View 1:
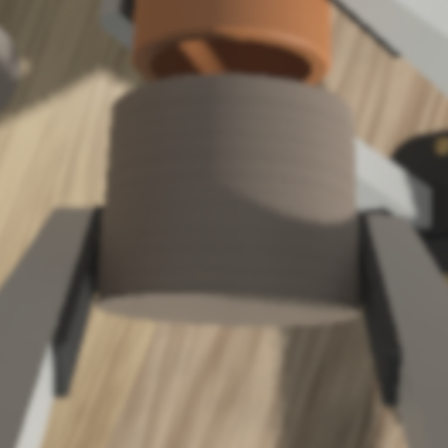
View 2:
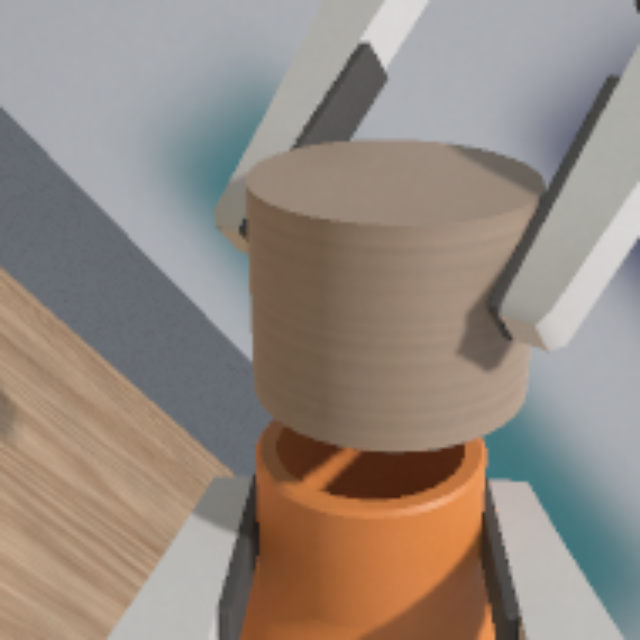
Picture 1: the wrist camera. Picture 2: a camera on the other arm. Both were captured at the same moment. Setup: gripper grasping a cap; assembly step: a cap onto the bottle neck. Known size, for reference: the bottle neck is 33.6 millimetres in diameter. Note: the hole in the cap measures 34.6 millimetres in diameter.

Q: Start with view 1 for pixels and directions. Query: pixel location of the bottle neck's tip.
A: x=231, y=69
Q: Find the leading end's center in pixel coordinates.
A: x=232, y=115
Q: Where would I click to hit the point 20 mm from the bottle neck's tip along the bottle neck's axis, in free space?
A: x=228, y=187
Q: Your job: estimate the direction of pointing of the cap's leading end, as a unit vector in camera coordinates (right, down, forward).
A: [0.03, -0.92, 0.39]
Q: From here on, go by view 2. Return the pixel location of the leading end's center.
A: x=390, y=379
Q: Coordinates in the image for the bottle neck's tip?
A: x=371, y=443
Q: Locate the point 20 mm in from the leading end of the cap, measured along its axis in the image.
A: x=393, y=249
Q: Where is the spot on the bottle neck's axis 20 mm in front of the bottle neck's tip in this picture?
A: x=373, y=319
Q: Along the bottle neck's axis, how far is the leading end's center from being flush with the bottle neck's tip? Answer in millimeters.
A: 9.2 mm
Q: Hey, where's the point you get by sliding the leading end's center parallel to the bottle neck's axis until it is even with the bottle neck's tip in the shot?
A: x=388, y=433
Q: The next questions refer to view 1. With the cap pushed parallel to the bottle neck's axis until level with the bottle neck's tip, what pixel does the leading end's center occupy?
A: x=233, y=62
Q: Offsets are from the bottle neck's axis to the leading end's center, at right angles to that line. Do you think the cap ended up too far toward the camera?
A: Yes
